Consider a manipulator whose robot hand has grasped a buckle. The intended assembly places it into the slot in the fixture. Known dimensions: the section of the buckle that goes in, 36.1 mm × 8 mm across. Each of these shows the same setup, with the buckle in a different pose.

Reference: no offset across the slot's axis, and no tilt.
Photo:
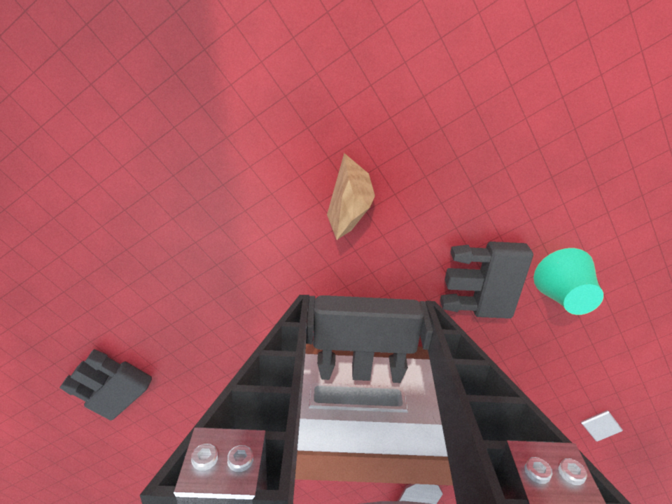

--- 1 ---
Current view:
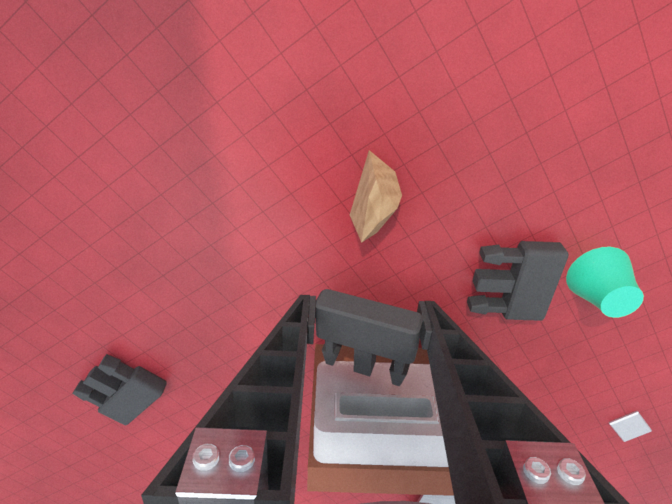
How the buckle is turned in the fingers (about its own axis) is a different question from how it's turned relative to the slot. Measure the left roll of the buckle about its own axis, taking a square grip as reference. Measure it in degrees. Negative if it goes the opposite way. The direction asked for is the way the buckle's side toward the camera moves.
20

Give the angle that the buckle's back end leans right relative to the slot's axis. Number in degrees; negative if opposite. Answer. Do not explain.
-2

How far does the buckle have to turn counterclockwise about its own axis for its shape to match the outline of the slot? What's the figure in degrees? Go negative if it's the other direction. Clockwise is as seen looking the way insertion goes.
20

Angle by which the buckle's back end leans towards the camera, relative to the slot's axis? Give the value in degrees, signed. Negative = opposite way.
7

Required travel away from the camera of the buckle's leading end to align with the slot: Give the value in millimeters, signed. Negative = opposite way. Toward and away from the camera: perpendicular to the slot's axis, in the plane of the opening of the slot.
-12
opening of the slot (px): (385, 406)

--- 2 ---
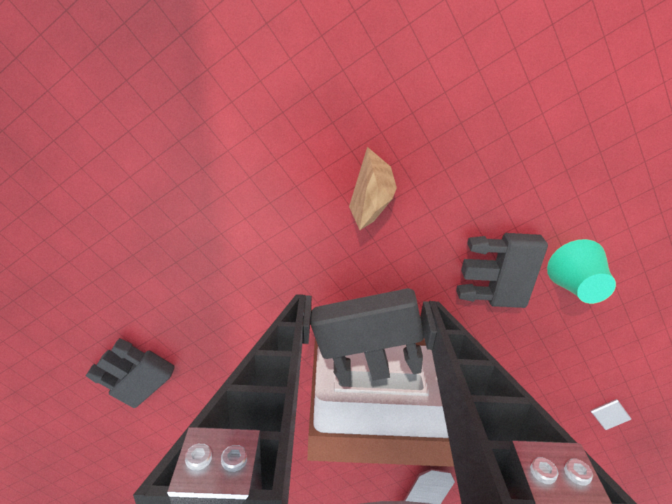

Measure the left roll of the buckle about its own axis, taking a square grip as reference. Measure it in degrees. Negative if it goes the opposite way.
0

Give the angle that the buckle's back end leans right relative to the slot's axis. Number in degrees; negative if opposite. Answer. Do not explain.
-17

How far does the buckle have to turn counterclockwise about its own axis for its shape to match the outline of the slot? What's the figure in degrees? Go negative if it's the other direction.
0

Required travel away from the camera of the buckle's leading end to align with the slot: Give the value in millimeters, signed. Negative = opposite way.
10
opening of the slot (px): (380, 380)

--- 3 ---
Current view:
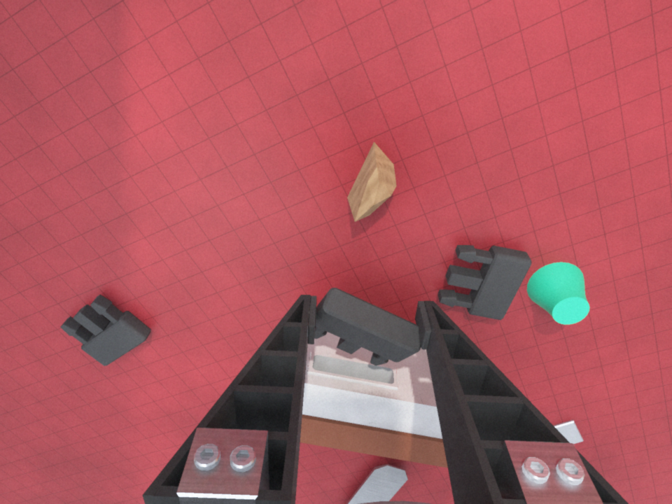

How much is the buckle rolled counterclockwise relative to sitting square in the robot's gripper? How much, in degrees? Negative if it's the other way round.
-18

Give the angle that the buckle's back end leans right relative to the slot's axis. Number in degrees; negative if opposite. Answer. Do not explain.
13

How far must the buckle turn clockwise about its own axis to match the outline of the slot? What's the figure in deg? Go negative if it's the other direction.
-9

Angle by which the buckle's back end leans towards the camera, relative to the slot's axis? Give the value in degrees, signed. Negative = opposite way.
28
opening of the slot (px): (353, 369)

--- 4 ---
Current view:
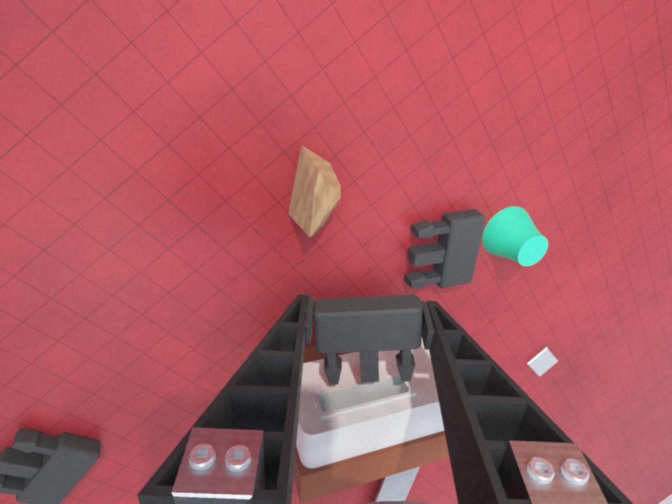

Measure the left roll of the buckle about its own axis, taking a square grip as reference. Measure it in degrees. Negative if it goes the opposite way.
0

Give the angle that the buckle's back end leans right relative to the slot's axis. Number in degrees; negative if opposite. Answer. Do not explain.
-6

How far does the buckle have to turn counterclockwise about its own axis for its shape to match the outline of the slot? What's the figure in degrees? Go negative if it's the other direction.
19

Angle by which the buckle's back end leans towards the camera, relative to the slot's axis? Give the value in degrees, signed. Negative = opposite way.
-2

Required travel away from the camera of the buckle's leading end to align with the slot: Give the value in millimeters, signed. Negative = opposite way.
-4
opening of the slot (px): (363, 393)

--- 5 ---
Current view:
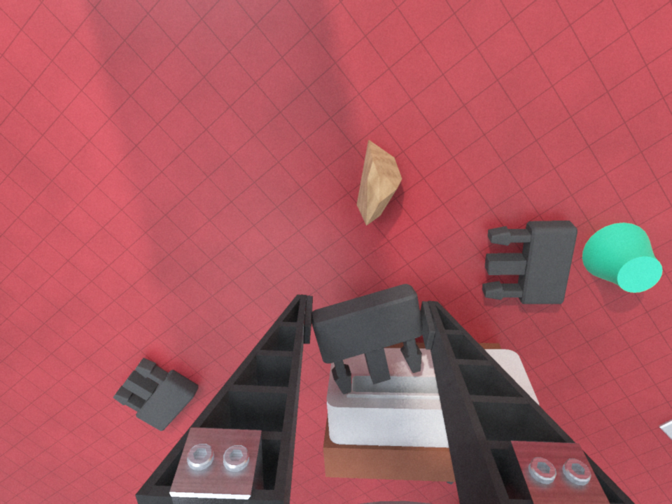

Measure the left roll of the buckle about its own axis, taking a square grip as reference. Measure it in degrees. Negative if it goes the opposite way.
-10

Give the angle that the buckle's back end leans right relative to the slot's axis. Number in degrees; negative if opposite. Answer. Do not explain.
-10

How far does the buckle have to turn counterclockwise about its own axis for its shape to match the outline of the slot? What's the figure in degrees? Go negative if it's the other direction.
-15

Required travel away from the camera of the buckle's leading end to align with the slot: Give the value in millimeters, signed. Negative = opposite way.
1
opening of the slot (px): (397, 384)

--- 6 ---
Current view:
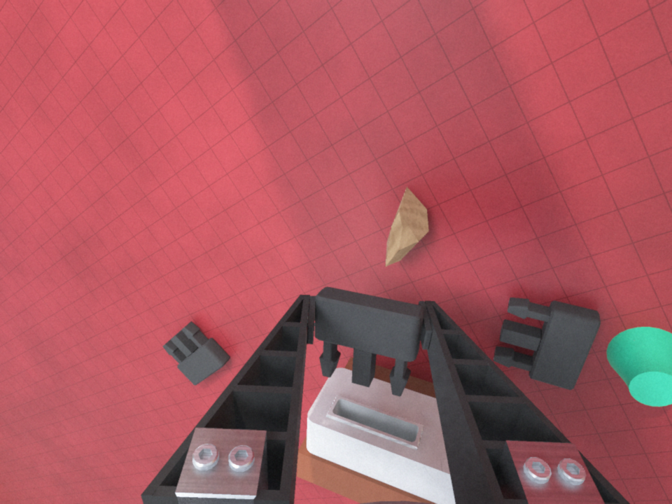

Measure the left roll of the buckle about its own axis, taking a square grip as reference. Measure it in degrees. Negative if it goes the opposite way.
21

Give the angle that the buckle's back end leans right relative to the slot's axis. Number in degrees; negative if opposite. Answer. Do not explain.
-2

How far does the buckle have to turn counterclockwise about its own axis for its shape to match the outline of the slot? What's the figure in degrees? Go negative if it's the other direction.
-1

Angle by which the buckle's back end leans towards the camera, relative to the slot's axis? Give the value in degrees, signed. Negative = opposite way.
-7

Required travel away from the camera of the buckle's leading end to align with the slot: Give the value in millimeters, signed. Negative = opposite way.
5
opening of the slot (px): (375, 419)

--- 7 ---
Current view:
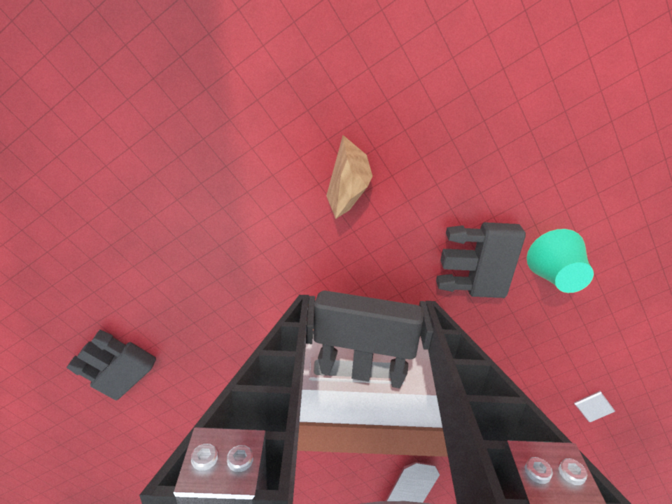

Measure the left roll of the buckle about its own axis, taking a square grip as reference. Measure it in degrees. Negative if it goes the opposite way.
11

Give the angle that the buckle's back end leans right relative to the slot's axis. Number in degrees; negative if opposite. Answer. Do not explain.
-1

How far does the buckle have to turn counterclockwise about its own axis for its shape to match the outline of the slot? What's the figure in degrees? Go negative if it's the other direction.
11

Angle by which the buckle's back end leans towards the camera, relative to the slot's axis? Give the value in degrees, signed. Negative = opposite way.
0

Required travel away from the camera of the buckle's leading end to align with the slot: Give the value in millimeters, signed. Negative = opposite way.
11
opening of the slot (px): (356, 368)
